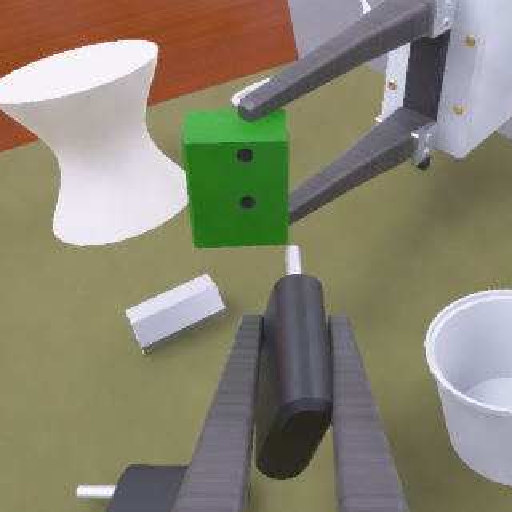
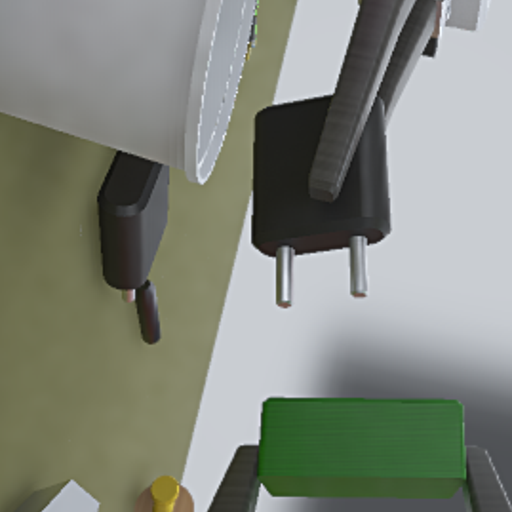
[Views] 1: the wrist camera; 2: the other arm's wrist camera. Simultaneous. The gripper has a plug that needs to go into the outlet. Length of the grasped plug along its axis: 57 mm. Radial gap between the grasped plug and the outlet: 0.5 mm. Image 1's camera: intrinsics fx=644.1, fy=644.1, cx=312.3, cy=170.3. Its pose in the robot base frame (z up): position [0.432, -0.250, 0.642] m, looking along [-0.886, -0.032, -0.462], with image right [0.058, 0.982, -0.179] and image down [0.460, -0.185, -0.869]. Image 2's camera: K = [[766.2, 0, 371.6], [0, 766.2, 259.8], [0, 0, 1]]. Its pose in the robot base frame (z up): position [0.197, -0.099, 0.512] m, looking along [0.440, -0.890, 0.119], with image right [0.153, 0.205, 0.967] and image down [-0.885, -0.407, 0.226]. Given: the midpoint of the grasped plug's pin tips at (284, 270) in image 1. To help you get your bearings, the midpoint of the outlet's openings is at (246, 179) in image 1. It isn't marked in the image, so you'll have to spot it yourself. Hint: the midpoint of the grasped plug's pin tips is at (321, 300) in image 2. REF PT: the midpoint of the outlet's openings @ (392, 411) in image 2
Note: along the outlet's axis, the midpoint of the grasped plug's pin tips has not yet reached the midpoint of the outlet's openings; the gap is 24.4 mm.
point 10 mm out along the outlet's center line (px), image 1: (246, 198)
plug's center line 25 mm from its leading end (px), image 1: (288, 337)
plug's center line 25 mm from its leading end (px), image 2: (320, 210)
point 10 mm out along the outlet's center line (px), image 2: (392, 371)
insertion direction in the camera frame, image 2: [-0.01, 0.91, -0.42]
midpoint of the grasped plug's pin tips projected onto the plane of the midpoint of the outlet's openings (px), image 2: (318, 399)
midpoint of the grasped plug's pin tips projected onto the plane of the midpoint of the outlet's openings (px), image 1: (281, 219)
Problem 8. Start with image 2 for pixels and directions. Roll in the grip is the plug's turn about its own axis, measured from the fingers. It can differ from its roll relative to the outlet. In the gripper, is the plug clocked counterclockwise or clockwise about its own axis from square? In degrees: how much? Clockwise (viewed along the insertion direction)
14° clockwise
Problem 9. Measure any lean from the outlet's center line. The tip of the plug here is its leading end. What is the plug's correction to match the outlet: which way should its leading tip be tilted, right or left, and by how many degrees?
Left, 3 degrees
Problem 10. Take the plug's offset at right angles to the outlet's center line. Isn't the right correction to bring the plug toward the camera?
No
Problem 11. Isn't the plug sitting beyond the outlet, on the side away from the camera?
No
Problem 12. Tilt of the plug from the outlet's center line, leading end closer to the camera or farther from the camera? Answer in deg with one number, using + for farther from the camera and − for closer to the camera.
0
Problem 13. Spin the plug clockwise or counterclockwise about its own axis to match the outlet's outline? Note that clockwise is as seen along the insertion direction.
counterclockwise
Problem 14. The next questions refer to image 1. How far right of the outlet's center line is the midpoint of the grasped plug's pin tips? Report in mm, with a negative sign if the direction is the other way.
11.0
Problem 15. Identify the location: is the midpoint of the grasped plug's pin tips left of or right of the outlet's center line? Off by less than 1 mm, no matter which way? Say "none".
right
